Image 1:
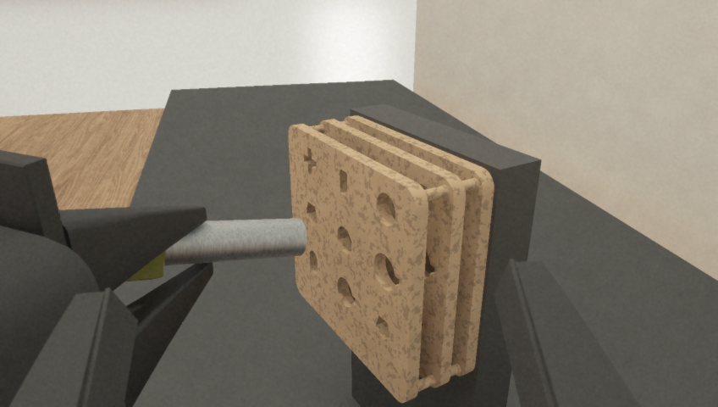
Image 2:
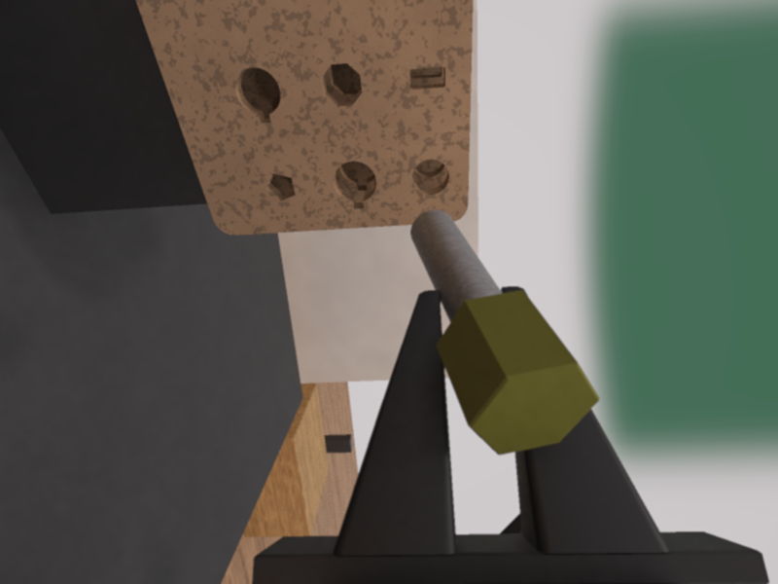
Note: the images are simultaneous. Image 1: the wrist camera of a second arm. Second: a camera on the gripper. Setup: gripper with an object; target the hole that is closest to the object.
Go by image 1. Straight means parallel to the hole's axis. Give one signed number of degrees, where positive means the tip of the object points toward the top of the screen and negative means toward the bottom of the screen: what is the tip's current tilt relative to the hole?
-10

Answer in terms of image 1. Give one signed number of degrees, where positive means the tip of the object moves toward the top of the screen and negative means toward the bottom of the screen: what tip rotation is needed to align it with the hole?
10

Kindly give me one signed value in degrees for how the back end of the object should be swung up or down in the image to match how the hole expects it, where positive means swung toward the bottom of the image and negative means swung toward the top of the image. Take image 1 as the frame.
+10°

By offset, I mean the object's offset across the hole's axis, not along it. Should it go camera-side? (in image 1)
No.

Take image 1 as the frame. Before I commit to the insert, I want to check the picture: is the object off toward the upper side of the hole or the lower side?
It's off toward the lower side in the picture.

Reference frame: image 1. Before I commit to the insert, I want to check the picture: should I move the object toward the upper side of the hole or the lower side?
Move it toward the upper side in the picture.

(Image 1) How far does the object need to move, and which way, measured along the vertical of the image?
2.1 mm toward the top

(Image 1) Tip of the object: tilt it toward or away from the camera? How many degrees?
Toward, 6°

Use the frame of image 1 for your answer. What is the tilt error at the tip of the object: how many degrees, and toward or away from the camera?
6° away from the camera
